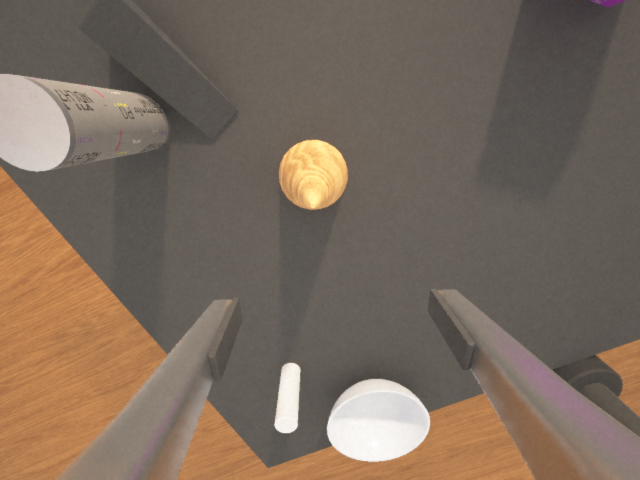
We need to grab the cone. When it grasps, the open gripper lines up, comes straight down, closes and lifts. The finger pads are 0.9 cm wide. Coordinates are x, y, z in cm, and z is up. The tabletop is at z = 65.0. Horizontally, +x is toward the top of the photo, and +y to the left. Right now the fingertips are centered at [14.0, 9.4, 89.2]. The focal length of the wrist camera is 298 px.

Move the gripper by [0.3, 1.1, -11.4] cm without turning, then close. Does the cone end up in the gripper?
No.

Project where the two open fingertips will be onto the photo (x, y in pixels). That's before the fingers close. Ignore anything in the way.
[262, 205] and [353, 201]

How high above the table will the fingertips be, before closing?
12.8 cm

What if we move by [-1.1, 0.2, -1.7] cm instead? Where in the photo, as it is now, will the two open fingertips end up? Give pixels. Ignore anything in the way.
[249, 306] and [405, 299]

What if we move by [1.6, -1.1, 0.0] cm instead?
[272, 263] and [471, 254]

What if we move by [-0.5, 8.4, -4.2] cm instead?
[78, 266] and [211, 260]

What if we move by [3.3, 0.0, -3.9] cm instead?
[254, 184] and [405, 177]

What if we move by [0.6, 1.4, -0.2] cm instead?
[197, 290] and [386, 282]

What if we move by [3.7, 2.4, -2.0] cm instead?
[172, 182] and [352, 174]

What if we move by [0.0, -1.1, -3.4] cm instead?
[284, 262] and [426, 255]
